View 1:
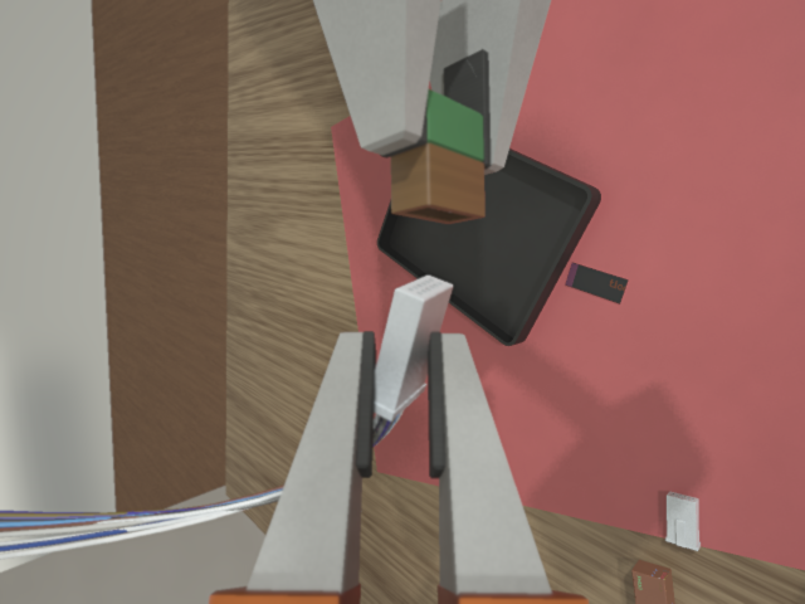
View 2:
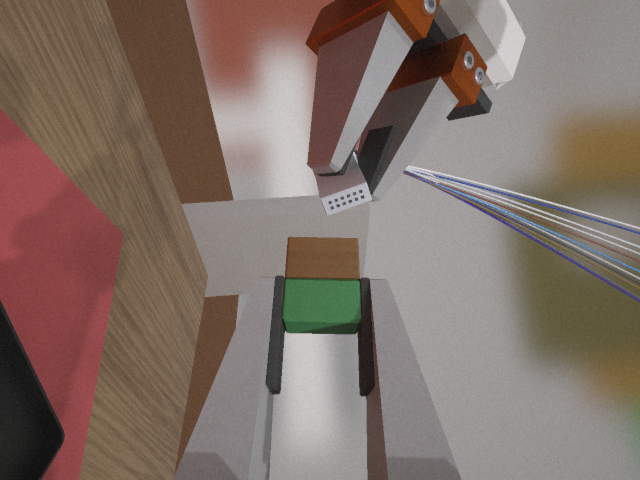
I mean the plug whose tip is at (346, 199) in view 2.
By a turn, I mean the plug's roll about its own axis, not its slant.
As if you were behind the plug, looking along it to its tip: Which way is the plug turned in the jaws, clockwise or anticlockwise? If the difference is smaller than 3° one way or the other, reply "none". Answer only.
anticlockwise

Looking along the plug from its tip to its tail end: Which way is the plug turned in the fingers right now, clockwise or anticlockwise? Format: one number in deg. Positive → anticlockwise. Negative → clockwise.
-28
